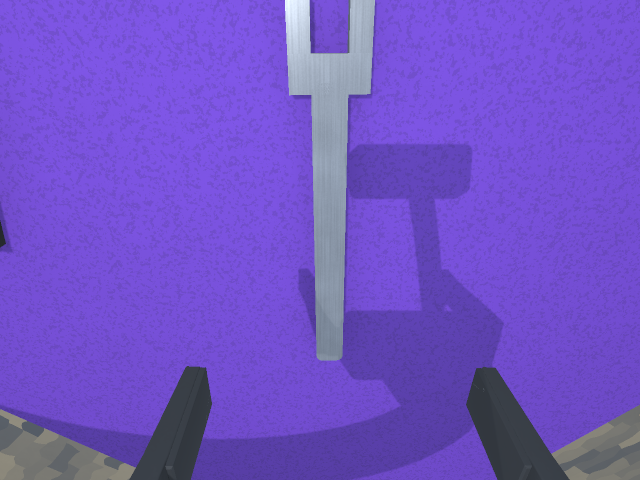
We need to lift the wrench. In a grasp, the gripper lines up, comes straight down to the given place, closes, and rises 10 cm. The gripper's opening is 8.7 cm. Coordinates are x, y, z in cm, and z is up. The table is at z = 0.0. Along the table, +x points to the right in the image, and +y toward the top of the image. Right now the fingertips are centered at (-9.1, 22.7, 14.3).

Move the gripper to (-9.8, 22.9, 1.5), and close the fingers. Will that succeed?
No
